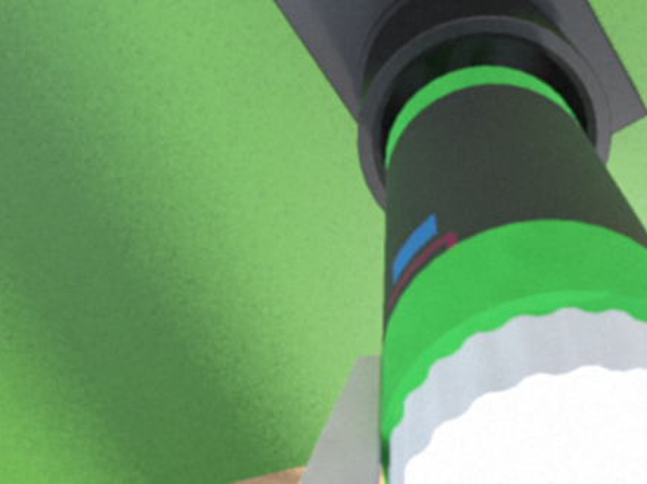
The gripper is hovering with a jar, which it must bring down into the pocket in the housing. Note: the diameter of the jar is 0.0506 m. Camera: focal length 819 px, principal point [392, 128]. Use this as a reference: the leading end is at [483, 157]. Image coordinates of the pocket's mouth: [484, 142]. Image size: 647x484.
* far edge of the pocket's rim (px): [510, 232]
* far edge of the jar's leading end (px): [505, 234]
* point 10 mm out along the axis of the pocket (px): [488, 156]
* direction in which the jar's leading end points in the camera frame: [0.00, -0.34, 0.94]
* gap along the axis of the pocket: 5 mm
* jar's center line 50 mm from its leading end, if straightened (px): [508, 249]
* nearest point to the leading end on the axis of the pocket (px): [486, 149]

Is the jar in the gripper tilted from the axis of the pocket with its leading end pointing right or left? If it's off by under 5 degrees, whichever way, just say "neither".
neither

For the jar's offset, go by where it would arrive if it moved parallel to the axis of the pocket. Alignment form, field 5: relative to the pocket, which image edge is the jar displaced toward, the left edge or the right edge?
Left edge

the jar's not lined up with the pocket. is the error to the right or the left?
to the left

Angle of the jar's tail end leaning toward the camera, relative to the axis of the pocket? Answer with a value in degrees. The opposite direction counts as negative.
0

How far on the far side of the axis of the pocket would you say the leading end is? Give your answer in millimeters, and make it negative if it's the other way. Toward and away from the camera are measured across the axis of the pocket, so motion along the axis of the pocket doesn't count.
2

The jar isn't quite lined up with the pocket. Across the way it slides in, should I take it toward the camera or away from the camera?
toward
